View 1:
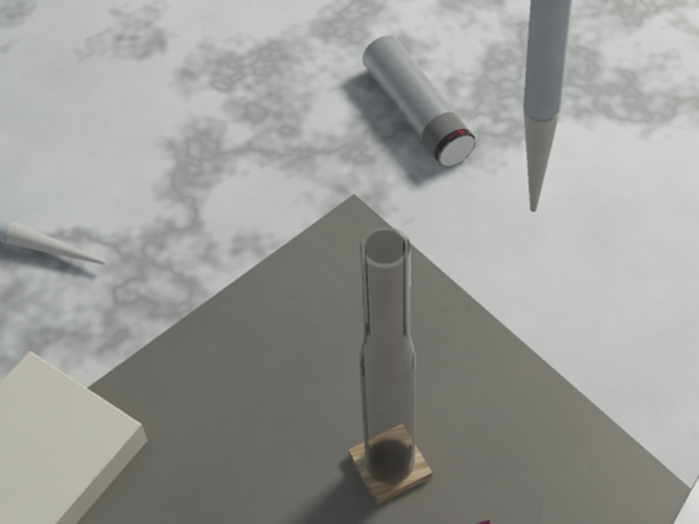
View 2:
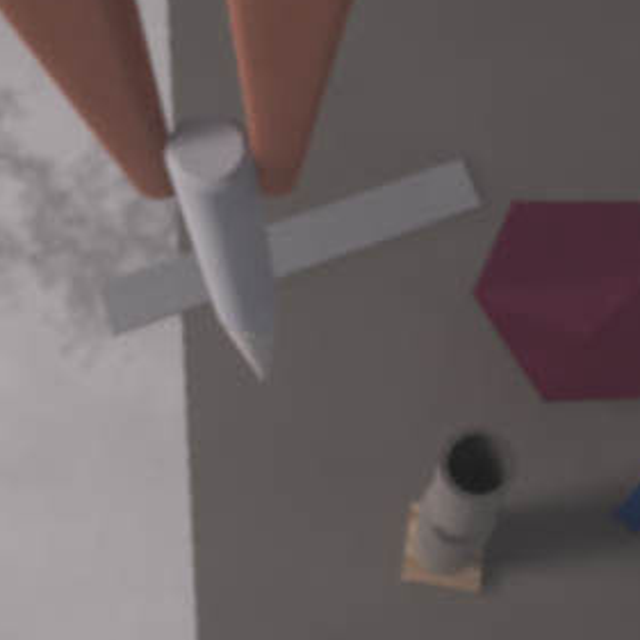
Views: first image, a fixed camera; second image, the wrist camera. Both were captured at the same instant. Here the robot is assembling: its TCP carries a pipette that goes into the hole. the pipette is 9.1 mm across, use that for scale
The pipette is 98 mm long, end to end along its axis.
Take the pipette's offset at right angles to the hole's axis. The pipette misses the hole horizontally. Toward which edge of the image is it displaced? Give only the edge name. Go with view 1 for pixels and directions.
right
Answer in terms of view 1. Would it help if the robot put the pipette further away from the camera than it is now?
No
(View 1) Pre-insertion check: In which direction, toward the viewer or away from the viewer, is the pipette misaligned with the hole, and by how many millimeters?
Away from the viewer, 14 mm
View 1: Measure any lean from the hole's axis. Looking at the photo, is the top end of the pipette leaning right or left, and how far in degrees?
Left, 2°
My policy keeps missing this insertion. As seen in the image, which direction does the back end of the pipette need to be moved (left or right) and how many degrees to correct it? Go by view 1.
Right, 2 degrees
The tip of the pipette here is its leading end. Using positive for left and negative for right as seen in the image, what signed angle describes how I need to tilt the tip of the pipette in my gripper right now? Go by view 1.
2°
